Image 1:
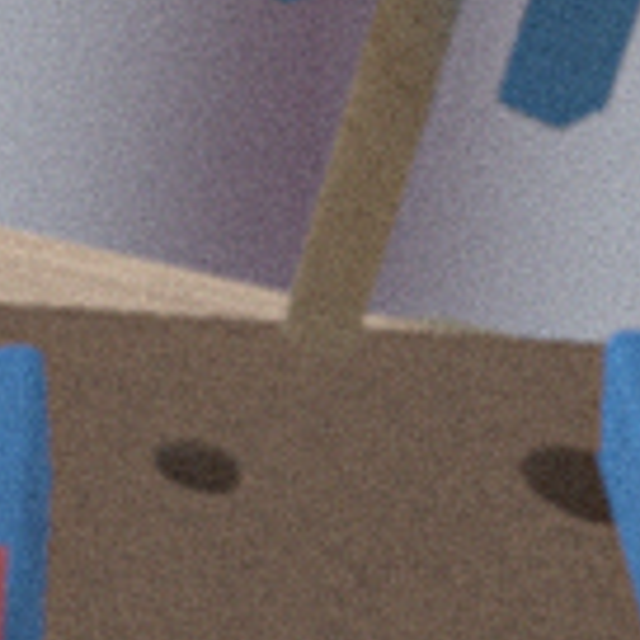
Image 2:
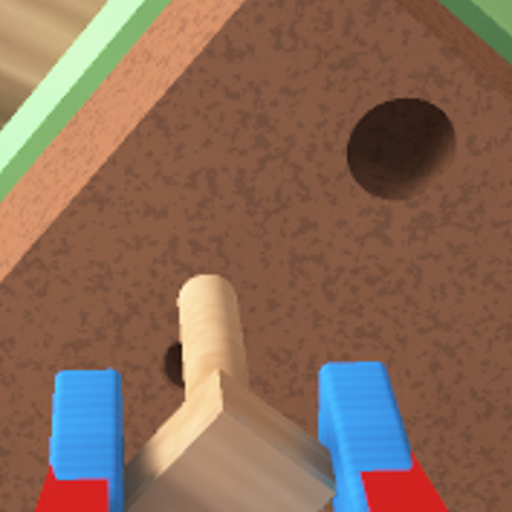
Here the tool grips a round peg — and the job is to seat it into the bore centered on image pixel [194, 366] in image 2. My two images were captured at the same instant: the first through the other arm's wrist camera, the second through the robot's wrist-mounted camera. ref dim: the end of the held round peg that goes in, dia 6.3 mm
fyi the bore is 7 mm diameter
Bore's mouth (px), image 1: (199, 465)
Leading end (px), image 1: (318, 335)
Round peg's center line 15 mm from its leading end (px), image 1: (369, 169)
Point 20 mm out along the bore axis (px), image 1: (260, 245)
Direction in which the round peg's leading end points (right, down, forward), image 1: [-0.25, 0.86, 0.46]
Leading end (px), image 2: (207, 300)
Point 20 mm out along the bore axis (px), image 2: (203, 460)
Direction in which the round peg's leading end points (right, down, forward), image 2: [-0.02, -0.48, 0.88]
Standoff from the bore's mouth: 8.2 mm
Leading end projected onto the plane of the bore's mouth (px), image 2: (203, 266)
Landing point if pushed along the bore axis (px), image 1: (294, 420)
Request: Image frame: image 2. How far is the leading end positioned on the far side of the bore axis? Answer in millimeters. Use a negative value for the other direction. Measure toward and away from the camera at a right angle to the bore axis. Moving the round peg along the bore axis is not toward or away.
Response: -12.6
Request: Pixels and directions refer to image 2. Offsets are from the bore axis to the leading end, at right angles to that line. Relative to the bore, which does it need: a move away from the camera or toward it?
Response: away
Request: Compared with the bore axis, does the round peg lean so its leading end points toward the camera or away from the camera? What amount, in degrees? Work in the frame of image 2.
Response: 3° away
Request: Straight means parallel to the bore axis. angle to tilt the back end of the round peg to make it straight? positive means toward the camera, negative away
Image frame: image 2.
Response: -3°
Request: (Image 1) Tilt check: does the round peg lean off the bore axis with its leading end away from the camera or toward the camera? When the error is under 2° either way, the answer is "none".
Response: Toward
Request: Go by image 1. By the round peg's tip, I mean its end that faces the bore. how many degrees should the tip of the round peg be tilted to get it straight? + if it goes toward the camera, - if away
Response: -3°
